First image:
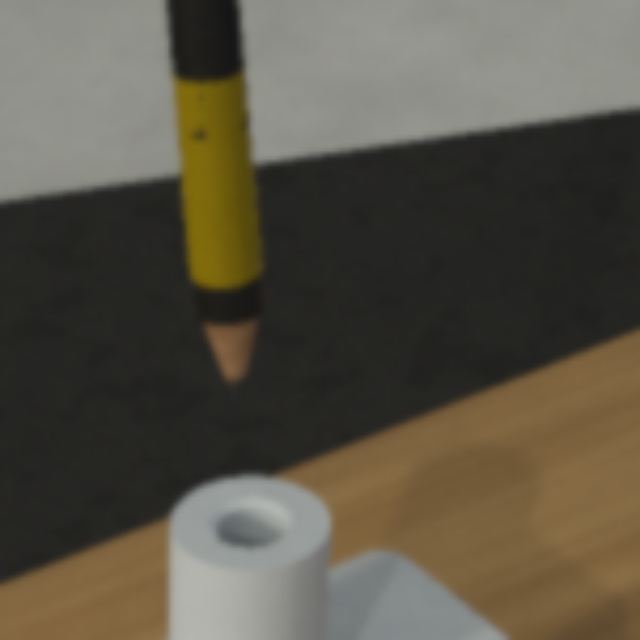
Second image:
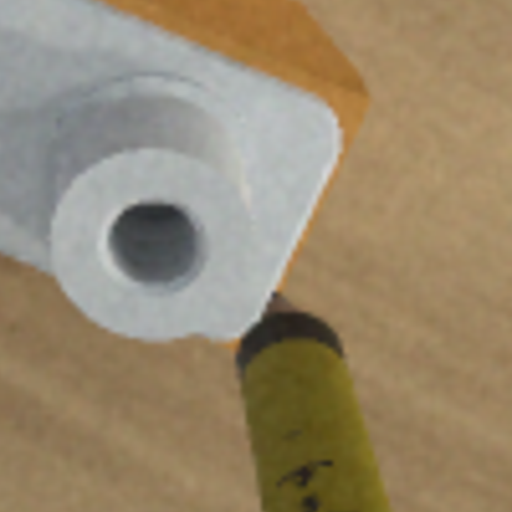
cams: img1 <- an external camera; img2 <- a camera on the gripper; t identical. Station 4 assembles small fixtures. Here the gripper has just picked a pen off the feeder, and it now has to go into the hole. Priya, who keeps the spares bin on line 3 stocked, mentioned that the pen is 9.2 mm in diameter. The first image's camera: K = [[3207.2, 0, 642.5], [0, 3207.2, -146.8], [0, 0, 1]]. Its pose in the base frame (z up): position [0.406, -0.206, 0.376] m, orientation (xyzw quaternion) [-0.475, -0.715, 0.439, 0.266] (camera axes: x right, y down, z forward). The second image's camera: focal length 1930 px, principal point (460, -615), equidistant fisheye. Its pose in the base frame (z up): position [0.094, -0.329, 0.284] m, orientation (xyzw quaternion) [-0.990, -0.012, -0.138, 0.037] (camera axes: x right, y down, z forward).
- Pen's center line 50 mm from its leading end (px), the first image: (207, 51)
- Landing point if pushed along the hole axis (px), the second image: (258, 210)
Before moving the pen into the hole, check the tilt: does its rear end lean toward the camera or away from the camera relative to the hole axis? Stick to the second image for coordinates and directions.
Away
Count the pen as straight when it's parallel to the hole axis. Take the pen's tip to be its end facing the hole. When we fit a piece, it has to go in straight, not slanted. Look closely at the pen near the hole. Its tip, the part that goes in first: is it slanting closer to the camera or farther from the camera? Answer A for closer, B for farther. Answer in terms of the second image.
A
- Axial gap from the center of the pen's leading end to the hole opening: 28.1 mm
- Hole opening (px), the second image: (153, 246)
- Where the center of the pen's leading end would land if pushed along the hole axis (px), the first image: (234, 574)
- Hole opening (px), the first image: (250, 522)
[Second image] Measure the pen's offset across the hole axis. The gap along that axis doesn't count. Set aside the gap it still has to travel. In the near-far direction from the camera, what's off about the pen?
It's too near the camera.
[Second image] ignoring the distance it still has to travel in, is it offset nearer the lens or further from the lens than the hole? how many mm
nearer the lens, 3.2 mm
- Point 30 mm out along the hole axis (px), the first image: (254, 335)
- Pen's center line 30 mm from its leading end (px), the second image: (311, 449)
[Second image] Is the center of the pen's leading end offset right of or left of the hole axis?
Right
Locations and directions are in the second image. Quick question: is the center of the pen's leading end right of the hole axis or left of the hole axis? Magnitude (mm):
Right, 11.5 mm
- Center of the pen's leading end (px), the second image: (275, 296)
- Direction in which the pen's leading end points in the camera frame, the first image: [0.03, 0.92, 0.38]
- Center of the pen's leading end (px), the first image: (237, 396)
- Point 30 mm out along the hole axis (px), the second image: (154, 344)
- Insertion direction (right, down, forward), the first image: [-0.07, 0.92, 0.39]
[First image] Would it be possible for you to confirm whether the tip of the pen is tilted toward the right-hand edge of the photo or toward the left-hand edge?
It is tilted toward the right-hand edge.
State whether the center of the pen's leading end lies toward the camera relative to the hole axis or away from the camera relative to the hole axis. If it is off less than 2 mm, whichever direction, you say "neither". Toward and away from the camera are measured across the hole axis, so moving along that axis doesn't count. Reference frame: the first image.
Toward
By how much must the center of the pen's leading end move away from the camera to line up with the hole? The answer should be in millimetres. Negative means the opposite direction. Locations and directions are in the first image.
11.7
